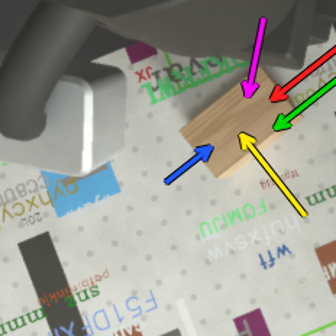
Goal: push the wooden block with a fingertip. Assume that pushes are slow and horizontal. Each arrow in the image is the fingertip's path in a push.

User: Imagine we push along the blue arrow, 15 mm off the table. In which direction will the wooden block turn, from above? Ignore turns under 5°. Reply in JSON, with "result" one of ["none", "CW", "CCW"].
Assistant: {"result": "none"}
